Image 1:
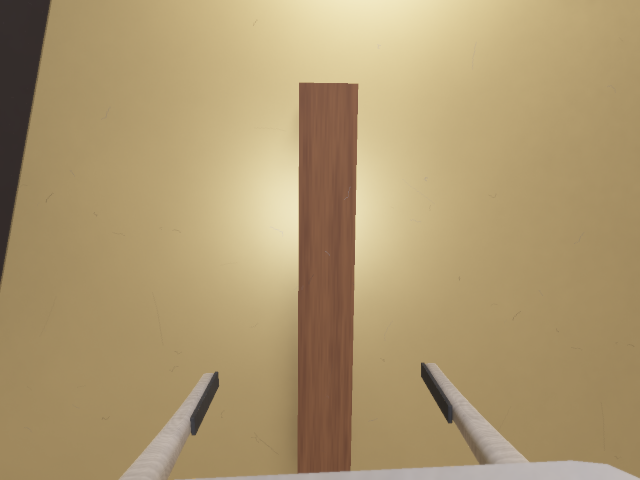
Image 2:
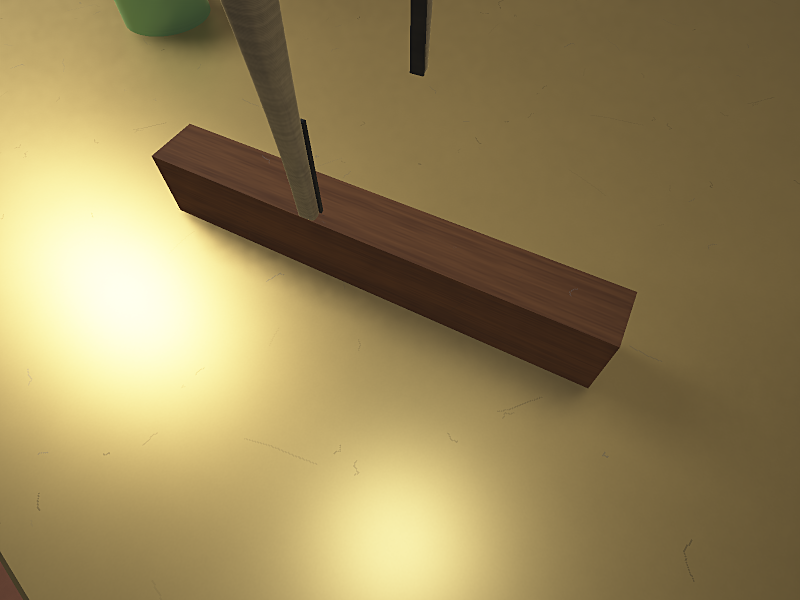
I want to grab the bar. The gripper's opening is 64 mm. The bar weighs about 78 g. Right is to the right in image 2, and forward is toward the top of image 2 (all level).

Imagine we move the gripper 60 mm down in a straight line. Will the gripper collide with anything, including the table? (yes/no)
no
